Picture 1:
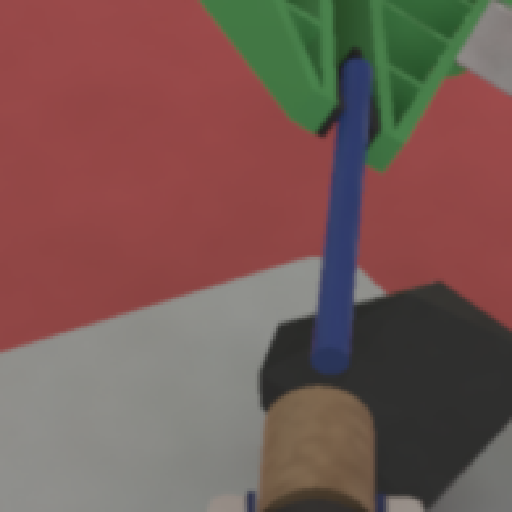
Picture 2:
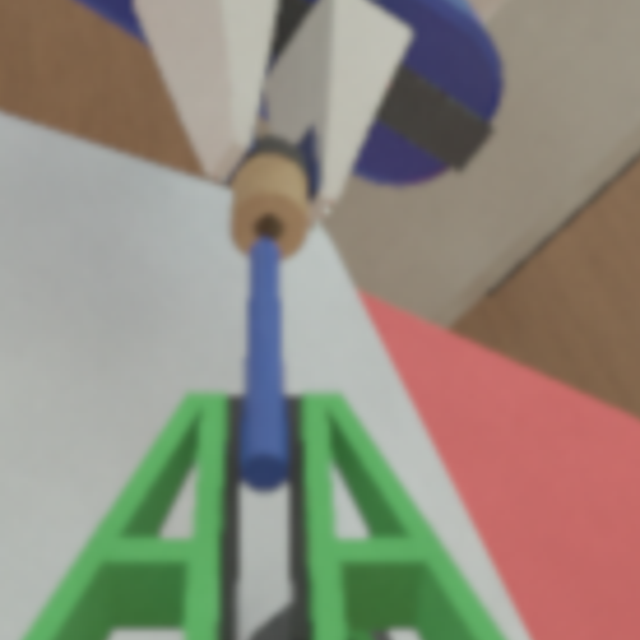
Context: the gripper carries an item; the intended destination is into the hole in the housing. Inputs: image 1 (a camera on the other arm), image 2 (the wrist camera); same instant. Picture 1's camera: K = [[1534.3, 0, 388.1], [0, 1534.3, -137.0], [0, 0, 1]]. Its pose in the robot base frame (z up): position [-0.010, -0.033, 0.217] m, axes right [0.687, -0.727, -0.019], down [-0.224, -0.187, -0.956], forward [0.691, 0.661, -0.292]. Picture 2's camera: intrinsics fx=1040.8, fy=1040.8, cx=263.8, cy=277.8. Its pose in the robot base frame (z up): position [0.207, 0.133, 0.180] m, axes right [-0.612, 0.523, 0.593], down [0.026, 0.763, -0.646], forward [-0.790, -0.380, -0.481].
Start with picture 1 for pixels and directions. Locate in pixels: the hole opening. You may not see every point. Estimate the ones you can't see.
[318, 429]
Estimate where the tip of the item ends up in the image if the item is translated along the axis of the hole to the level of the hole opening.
[328, 425]
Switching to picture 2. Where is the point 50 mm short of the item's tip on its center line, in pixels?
[264, 444]
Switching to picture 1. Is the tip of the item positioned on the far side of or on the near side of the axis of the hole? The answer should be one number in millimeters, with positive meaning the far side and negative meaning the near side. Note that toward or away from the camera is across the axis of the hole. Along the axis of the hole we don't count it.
-1
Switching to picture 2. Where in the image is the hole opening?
[268, 228]
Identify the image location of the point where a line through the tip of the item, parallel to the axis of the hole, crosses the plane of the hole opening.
[264, 222]
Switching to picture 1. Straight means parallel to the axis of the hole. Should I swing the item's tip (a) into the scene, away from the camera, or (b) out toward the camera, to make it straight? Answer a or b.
b
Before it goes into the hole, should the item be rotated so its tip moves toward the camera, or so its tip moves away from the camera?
It should be rotated so its tip moves toward the camera.
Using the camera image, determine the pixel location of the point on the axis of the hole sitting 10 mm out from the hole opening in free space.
[320, 365]
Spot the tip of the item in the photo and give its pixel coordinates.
[330, 360]
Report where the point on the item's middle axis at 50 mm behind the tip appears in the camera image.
[355, 91]
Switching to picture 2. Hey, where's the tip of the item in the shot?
[264, 253]
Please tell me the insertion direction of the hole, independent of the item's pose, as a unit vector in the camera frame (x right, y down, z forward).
[0.01, -0.48, 0.87]
